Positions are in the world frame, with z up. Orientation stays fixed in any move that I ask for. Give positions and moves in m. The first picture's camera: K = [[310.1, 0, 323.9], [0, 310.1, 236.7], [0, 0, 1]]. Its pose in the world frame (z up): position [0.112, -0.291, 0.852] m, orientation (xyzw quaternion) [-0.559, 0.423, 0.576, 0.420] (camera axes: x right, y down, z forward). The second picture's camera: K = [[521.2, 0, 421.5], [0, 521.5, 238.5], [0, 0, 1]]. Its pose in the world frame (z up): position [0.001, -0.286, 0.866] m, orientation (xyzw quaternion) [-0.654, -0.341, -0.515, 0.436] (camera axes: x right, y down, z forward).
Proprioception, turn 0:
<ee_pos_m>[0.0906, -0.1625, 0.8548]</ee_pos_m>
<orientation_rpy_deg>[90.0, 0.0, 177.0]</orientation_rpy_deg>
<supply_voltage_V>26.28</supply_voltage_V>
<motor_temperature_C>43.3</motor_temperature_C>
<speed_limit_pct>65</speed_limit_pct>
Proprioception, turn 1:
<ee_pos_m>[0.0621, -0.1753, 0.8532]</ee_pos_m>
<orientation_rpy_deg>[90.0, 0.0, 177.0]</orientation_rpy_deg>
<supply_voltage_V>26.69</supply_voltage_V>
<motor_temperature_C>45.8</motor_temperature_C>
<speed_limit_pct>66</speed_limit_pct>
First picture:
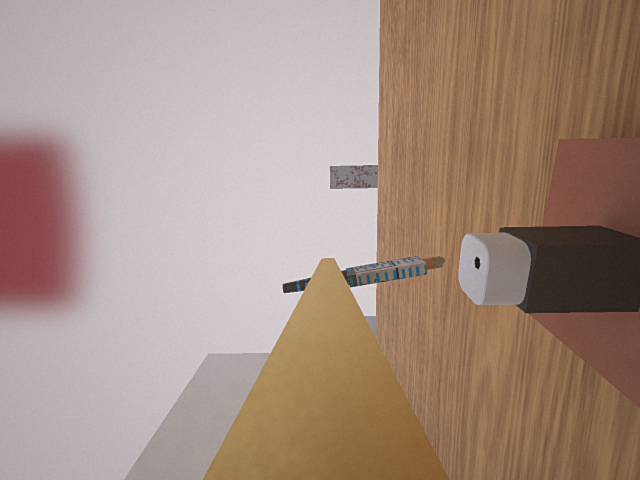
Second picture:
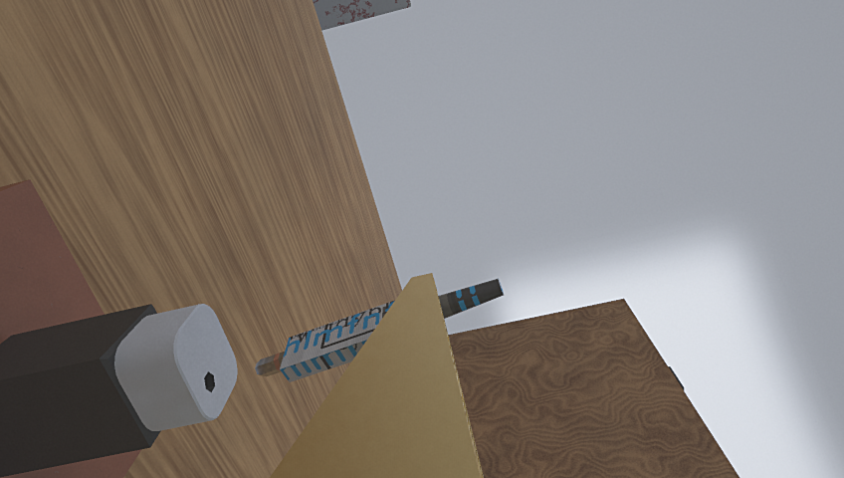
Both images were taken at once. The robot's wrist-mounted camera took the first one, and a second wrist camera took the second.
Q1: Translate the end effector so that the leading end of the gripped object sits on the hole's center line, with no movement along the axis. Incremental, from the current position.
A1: [-0.0004, -0.0016, 0.0000]

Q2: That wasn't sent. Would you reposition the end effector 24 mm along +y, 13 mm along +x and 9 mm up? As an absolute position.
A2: [0.0751, -0.1513, 0.8622]

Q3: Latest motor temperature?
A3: 45.8 C
